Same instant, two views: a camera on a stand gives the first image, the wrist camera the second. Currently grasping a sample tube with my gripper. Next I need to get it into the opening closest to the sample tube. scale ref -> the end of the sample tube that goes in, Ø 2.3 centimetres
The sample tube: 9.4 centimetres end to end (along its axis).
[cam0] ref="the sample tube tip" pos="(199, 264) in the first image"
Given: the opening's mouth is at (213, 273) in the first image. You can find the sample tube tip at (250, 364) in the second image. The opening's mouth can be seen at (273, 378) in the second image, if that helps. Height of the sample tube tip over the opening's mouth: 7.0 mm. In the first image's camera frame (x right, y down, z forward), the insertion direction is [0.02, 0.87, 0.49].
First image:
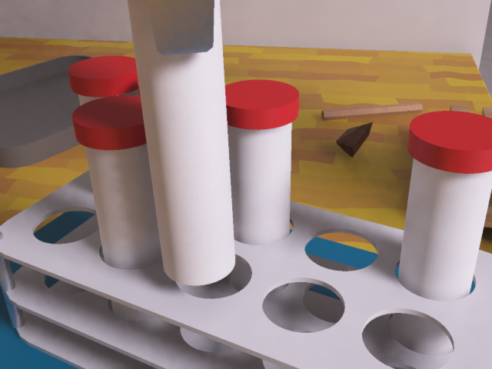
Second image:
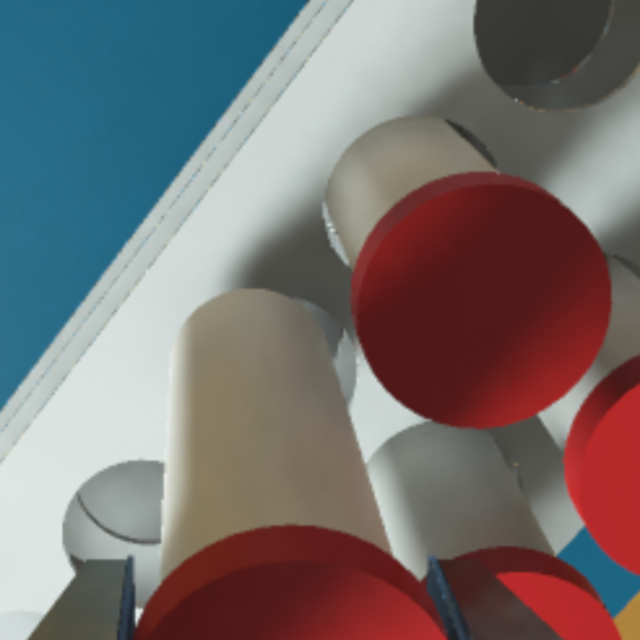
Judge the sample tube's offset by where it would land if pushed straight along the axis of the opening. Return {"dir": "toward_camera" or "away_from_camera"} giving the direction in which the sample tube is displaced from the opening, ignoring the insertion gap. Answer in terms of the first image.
{"dir": "toward_camera"}
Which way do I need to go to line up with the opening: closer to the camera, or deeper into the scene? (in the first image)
Deeper into the scene.
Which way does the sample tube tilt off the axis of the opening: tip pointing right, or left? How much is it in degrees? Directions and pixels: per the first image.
1° right
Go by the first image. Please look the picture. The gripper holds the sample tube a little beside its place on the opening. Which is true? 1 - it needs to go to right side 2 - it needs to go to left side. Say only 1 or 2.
1
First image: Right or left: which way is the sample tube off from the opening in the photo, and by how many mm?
Left, 4 mm
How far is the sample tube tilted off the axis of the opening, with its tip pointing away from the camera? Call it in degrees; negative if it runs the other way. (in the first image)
0
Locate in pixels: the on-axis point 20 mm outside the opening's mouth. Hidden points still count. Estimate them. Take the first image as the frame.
(210, 223)
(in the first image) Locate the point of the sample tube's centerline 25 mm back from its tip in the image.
(193, 198)
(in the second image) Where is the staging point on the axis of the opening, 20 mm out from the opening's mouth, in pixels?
(281, 426)
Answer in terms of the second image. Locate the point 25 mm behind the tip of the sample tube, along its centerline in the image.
(257, 423)
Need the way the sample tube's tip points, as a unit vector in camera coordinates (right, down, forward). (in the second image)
[0.00, -0.34, 0.94]
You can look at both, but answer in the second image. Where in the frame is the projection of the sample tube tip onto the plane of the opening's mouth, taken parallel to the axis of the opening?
(248, 349)
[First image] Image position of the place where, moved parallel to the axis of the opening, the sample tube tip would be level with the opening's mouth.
(201, 282)
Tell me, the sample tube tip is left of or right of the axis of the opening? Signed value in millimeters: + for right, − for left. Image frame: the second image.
-3
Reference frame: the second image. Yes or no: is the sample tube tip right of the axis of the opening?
no
